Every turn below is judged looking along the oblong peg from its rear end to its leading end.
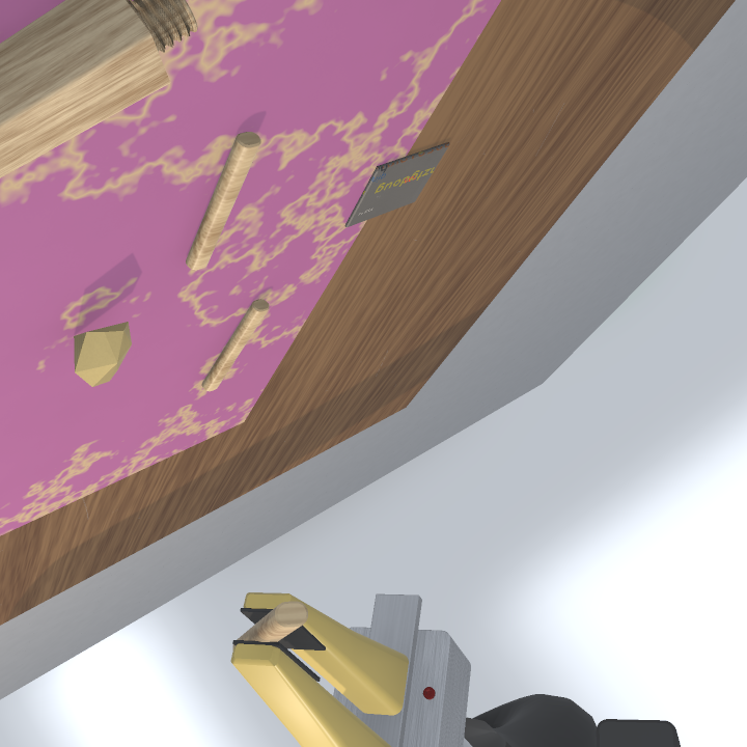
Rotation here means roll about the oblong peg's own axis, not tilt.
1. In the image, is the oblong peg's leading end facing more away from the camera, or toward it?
toward
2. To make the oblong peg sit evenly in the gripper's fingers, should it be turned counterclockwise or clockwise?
counterclockwise
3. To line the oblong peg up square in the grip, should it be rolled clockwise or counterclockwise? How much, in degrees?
counterclockwise, 17°
